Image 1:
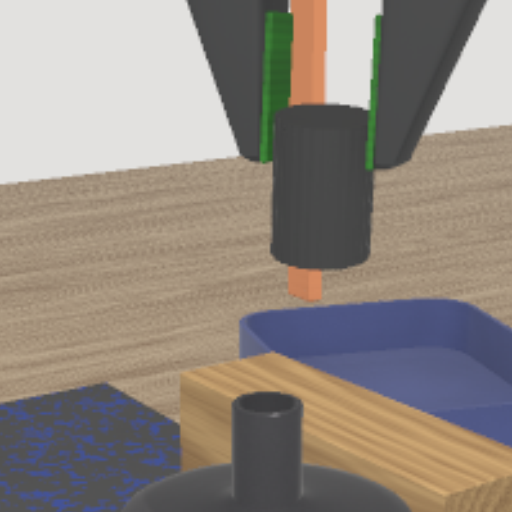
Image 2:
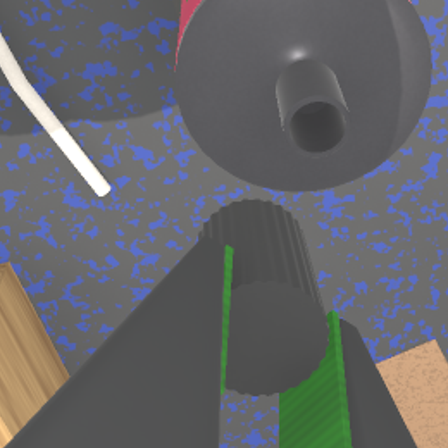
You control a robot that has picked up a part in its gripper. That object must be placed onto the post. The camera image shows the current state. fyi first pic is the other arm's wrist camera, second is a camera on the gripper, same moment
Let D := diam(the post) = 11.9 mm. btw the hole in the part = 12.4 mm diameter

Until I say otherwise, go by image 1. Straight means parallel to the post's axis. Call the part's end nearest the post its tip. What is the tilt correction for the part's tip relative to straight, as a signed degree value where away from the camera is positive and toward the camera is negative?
-6°

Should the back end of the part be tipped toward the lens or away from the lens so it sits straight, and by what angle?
Away from the lens, 6°

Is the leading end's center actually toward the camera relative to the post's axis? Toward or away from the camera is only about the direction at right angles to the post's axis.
no

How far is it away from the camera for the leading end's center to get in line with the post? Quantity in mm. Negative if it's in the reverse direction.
-13.0

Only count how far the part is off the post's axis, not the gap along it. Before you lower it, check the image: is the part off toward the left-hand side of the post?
No

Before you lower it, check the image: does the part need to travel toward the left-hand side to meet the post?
Yes
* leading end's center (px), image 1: (320, 253)
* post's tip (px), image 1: (267, 402)
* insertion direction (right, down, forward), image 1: [0.01, 0.92, 0.38]
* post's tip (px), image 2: (317, 127)
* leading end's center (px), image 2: (250, 249)
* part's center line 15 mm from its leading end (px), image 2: (258, 303)
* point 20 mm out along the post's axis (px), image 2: (333, 186)
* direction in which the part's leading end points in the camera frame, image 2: [-0.09, -0.30, 0.95]
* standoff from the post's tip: 22.3 mm
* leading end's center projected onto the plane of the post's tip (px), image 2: (244, 175)
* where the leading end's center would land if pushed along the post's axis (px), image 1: (317, 378)
